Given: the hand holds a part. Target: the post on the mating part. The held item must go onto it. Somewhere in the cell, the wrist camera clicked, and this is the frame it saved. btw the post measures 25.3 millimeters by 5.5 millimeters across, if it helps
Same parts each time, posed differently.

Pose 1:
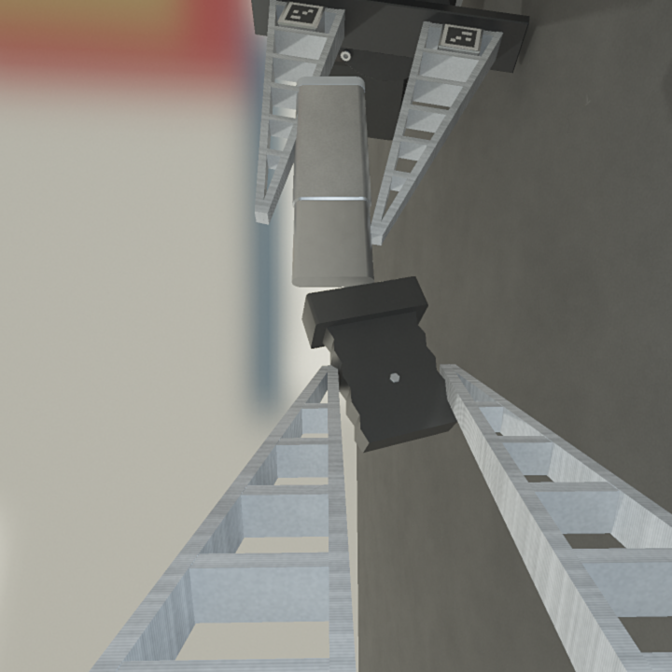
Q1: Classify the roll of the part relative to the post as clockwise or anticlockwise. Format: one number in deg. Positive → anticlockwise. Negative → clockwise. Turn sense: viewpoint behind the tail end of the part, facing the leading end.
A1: -8.1
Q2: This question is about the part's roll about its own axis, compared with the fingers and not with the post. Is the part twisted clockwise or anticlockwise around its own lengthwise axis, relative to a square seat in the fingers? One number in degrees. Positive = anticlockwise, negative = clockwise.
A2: -8.3
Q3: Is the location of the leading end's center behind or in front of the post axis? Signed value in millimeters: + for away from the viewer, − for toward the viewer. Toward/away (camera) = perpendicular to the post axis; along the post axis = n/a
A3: -0.4
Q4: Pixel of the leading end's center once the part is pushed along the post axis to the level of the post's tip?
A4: [357, 280]

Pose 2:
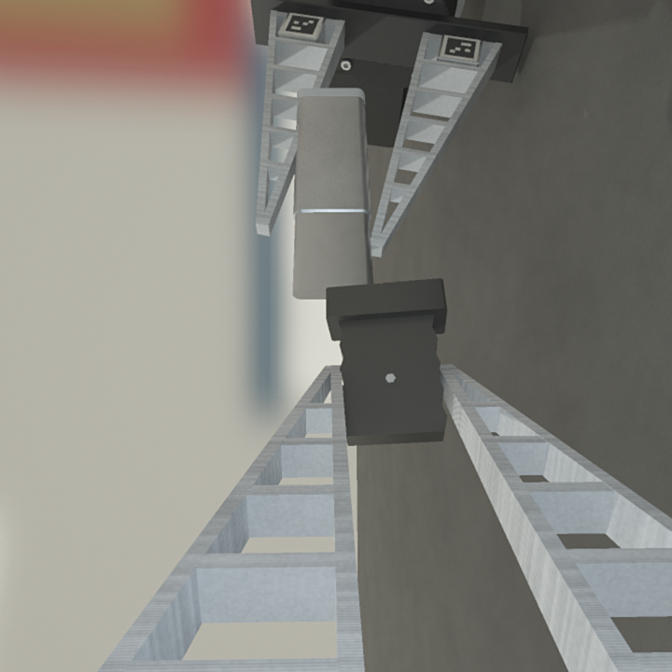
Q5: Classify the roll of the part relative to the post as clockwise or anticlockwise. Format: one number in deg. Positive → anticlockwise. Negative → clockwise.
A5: +7.4
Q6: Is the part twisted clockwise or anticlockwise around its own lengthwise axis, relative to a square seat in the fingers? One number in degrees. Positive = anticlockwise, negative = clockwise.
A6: +7.4
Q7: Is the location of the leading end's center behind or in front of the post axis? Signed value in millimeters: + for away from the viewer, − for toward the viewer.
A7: -2.2
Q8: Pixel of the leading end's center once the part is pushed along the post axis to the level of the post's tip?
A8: [384, 288]

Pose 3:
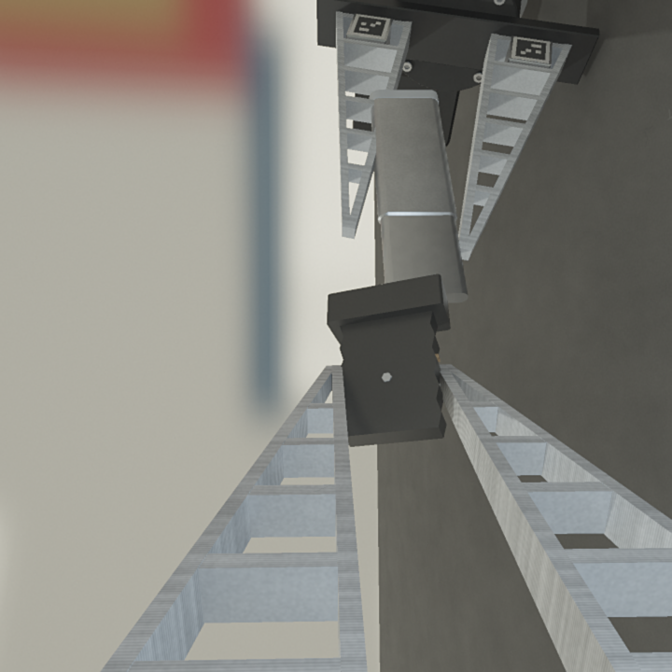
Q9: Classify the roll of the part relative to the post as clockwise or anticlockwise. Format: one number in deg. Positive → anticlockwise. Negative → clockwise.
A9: +19.5
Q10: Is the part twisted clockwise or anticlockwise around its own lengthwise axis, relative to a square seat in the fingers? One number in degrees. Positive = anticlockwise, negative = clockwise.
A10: +19.4
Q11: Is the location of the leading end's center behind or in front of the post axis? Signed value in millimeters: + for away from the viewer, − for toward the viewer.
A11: -4.1
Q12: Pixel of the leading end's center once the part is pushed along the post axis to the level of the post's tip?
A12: [387, 294]

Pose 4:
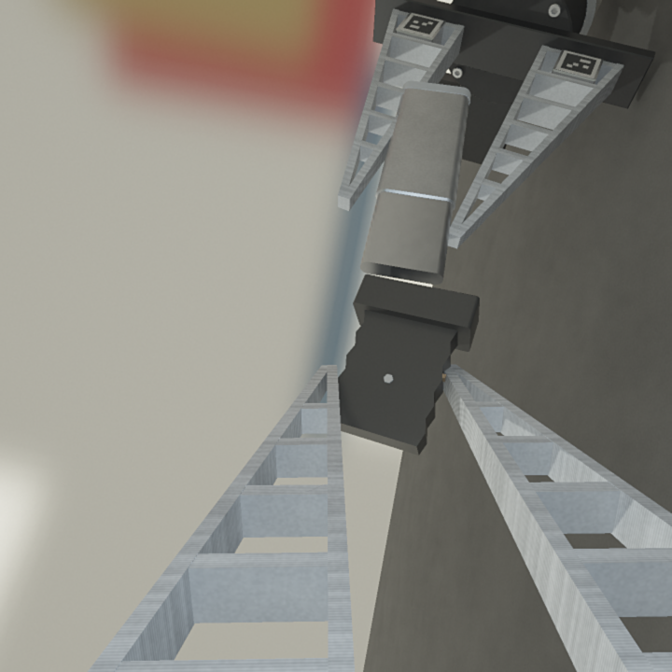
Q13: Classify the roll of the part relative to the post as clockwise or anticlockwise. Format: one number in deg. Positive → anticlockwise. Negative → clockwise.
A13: +10.3
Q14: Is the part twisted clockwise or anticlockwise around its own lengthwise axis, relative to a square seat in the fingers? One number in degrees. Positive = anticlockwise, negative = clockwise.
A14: +13.2
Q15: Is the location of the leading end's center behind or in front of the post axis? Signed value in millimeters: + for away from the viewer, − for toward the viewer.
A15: +1.9
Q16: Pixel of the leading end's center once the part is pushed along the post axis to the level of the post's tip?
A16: [424, 281]

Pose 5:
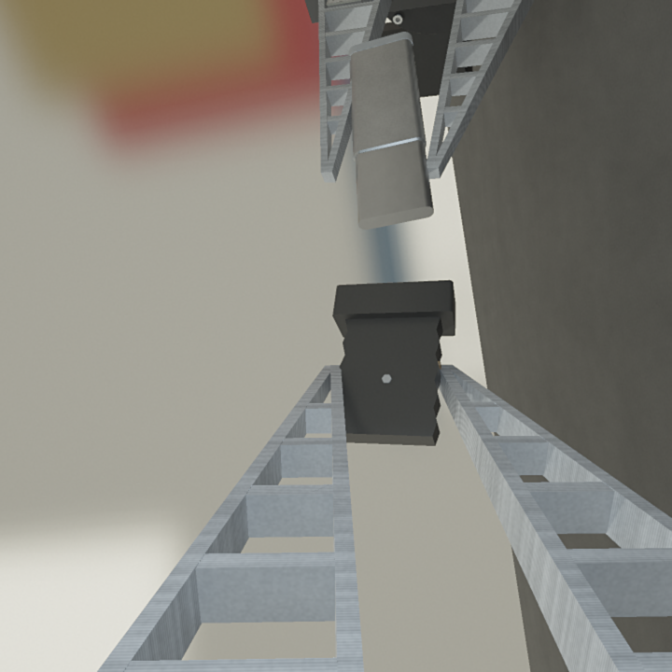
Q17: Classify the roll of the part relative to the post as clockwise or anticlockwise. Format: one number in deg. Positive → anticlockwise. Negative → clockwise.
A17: -1.1
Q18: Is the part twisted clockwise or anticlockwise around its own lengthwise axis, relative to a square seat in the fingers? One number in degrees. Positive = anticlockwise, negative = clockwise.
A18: +15.3
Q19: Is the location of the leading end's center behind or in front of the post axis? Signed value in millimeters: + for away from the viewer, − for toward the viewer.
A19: -1.0
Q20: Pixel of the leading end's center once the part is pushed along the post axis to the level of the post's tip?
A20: [389, 217]
